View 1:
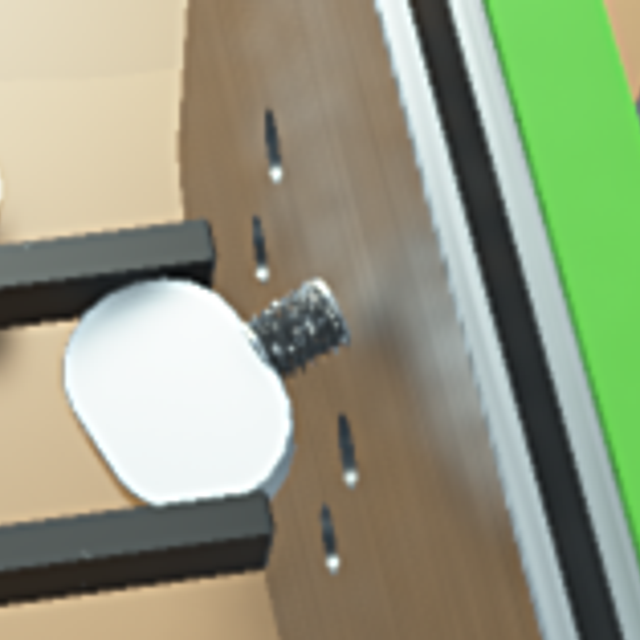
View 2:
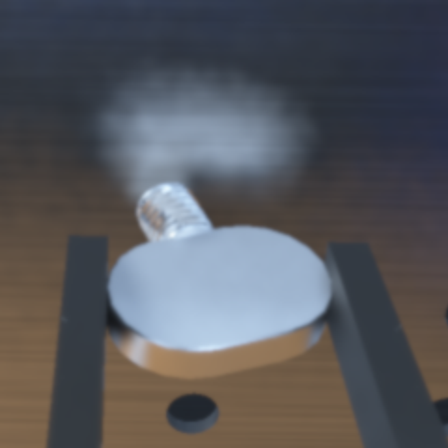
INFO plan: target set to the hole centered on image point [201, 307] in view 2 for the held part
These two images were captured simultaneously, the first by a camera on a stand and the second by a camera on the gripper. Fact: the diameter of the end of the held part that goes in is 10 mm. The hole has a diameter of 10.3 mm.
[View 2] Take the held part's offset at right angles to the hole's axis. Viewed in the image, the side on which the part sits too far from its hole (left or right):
Left
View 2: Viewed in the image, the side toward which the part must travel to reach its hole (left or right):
Right
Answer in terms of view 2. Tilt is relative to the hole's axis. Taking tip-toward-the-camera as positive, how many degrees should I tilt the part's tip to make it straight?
-13 degrees
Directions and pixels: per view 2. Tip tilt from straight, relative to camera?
13° toward the camera.
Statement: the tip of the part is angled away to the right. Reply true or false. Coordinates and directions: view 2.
false
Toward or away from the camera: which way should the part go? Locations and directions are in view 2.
Away from the camera
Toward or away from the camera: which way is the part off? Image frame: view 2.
Toward the camera
